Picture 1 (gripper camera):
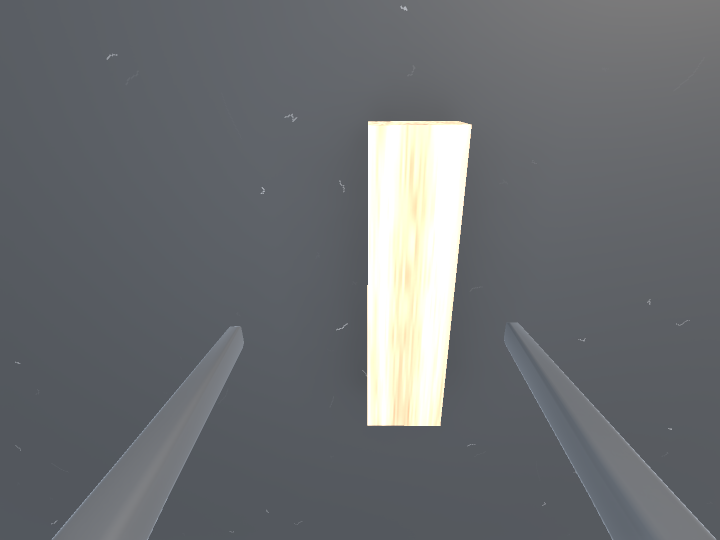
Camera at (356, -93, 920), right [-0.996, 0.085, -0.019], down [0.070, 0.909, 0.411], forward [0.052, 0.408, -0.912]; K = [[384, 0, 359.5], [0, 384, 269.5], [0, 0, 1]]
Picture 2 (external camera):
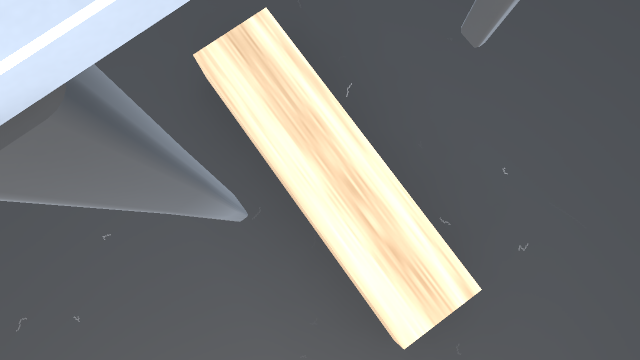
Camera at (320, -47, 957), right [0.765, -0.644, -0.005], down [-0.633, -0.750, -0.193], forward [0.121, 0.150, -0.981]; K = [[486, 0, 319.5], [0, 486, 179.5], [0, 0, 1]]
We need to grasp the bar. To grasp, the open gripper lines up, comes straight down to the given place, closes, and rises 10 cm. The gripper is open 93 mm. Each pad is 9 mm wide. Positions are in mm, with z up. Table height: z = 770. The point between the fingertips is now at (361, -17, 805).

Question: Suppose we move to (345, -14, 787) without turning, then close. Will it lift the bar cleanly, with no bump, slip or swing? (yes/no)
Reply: yes

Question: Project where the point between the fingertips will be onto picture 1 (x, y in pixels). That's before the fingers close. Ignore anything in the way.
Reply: (412, 309)

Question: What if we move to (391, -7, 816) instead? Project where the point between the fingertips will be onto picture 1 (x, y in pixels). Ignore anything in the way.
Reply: (286, 379)

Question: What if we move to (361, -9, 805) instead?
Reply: (373, 350)
